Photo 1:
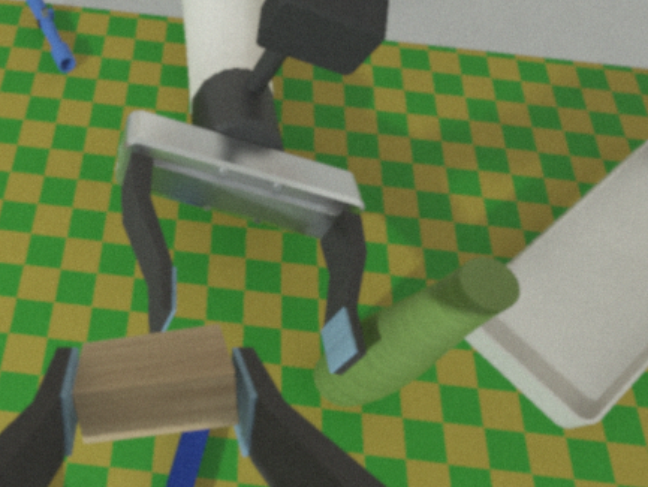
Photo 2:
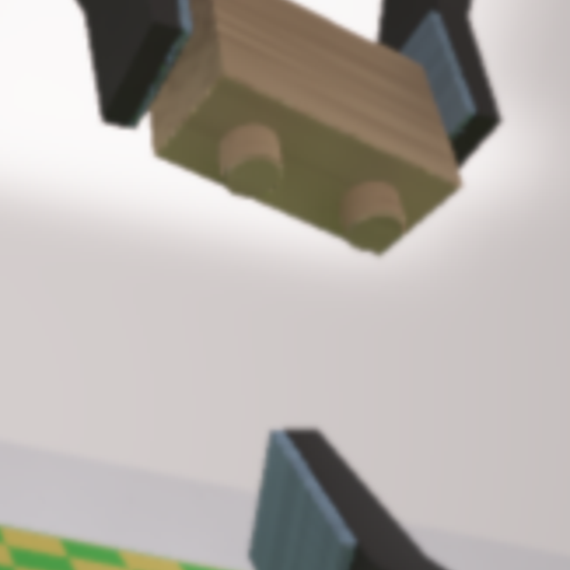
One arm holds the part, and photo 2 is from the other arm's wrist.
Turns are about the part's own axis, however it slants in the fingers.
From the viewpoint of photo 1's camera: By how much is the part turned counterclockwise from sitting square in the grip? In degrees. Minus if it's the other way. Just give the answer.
9
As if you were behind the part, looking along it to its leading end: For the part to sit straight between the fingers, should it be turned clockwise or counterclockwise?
clockwise
